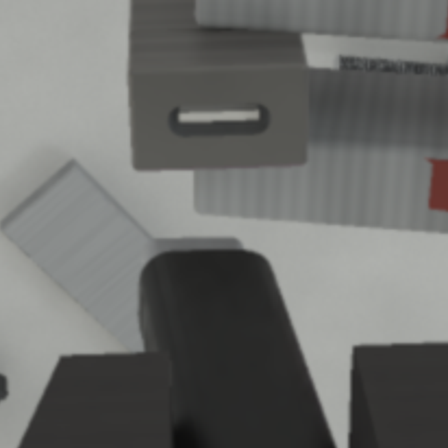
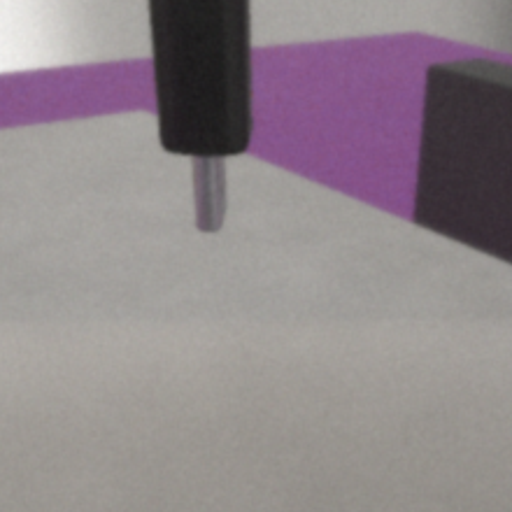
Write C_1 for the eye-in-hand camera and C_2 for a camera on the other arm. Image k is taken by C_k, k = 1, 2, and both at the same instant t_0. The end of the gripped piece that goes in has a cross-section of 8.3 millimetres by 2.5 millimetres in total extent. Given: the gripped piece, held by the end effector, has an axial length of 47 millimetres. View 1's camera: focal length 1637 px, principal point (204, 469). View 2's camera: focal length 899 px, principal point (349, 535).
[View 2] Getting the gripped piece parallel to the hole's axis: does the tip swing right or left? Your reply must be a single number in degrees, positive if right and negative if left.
0.2

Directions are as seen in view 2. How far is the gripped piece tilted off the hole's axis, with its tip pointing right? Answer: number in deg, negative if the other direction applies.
-0.2

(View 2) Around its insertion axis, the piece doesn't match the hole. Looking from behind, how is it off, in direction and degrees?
Clockwise by 4.5°

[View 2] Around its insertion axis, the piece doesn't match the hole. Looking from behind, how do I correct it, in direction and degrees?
Counter-clockwise by 4.5°

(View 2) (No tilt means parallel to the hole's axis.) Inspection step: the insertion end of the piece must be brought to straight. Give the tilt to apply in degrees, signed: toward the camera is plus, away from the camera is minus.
6.4°

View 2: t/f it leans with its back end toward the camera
true

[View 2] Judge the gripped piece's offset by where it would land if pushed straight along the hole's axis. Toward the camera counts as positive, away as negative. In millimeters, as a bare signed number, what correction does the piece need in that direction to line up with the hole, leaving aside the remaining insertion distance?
3

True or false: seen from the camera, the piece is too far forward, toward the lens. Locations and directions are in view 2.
False
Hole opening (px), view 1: (219, 120)
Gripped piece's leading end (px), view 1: (192, 250)
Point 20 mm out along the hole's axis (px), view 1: (228, 232)
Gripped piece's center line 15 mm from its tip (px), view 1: (219, 347)
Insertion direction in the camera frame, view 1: [-0.03, -0.58, 0.81]
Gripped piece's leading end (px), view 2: (211, 219)
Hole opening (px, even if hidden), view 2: (276, 344)
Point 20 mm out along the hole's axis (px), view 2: (272, 127)
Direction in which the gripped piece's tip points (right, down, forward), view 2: [-0.04, 0.79, 0.61]
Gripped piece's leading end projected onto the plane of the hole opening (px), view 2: (217, 336)
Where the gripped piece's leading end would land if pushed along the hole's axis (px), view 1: (189, 185)
